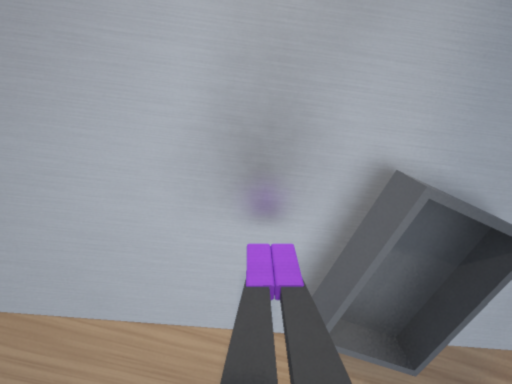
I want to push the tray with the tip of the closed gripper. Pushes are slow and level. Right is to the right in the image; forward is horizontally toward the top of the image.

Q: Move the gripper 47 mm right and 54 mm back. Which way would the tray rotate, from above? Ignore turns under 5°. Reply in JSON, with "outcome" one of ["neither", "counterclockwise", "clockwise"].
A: {"outcome": "counterclockwise"}
